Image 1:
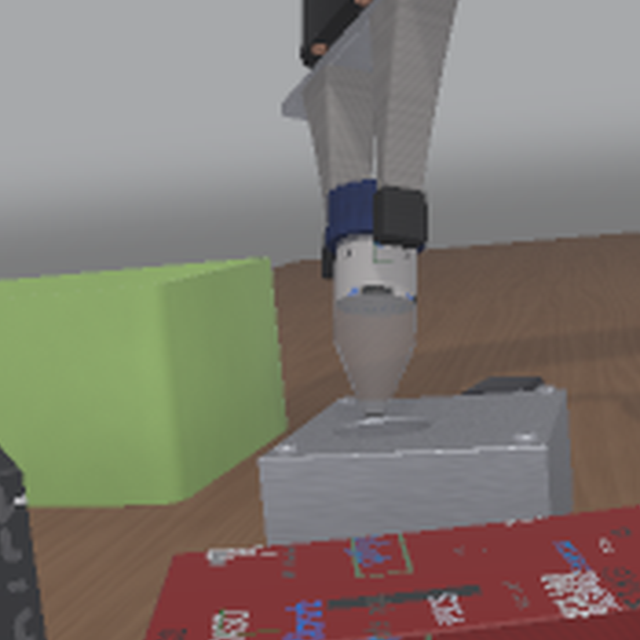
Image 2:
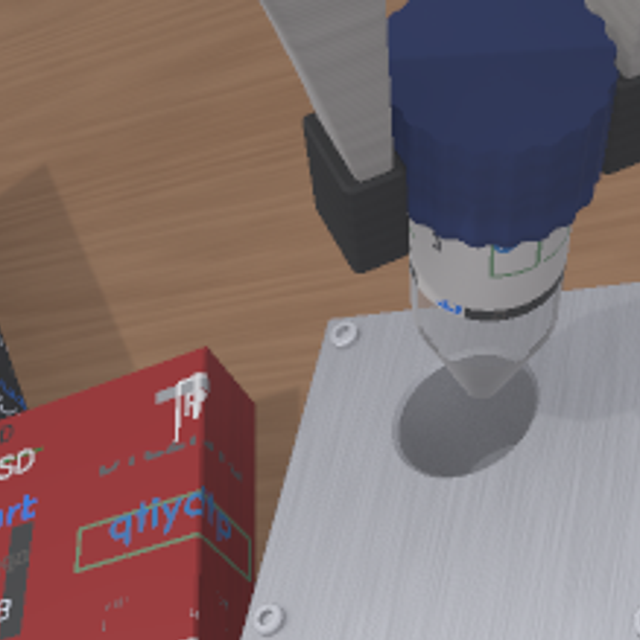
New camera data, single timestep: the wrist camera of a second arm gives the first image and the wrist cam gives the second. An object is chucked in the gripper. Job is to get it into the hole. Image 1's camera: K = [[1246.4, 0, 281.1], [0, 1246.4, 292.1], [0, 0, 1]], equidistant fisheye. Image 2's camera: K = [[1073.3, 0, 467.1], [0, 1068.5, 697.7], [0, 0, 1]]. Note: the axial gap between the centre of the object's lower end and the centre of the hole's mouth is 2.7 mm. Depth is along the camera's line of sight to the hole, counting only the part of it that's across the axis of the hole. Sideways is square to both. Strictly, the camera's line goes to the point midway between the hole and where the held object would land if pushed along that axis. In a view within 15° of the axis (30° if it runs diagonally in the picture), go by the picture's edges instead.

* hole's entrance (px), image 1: [382, 427]
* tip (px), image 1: [373, 415]
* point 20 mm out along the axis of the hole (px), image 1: [376, 352]
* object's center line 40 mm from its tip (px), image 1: [375, 273]
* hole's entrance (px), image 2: [463, 411]
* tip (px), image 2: [481, 385]
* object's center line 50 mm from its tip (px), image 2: [492, 146]
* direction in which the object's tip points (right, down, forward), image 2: [-0.02, 0.32, 0.95]
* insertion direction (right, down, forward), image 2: [0.35, 0.38, 0.86]
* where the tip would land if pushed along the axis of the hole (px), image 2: [486, 395]
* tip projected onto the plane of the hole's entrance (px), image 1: [374, 424]
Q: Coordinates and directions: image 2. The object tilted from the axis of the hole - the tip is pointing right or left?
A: left
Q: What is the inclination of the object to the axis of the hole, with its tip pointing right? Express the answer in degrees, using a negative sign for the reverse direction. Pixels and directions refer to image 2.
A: -17
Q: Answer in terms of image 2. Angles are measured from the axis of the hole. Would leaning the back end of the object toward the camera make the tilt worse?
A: Yes
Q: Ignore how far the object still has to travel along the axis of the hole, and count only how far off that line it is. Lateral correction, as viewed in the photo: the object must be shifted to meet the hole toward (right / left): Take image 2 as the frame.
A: Left
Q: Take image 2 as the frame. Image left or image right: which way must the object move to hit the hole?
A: Image left
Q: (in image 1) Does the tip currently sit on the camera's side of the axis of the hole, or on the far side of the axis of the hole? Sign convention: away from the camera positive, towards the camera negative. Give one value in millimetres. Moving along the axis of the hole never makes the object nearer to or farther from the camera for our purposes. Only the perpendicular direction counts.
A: 4
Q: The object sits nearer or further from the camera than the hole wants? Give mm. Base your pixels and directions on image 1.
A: Further, 4 mm.
